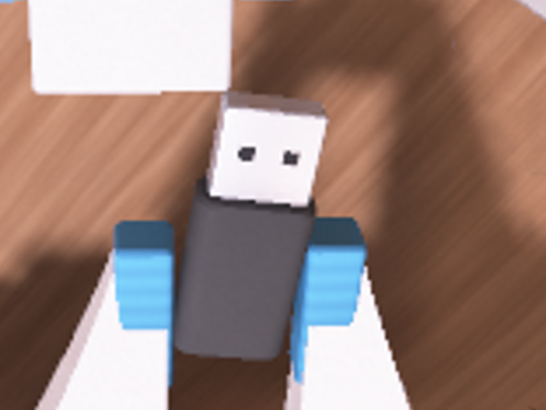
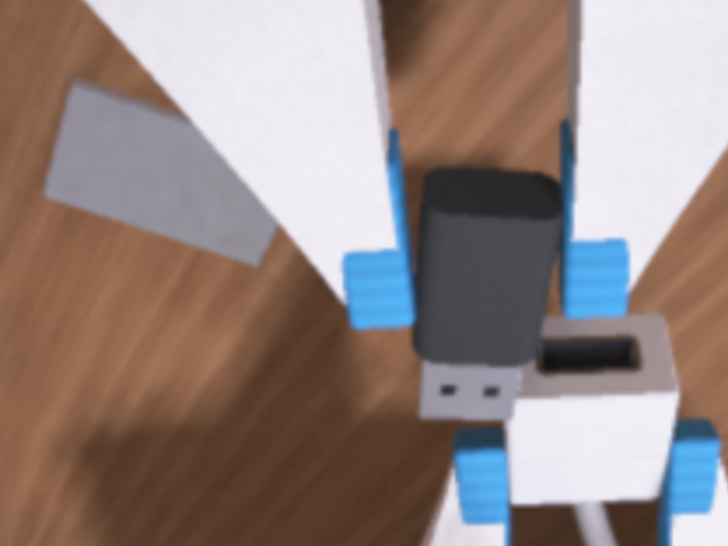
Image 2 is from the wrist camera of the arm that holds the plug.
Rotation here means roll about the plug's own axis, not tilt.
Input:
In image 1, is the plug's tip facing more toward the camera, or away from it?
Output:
toward
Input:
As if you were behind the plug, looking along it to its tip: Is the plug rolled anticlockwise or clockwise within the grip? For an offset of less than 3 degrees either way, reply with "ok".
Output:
ok
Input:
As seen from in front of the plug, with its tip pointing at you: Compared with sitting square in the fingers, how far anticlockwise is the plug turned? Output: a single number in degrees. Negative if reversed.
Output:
0
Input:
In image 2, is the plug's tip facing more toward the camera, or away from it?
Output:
away
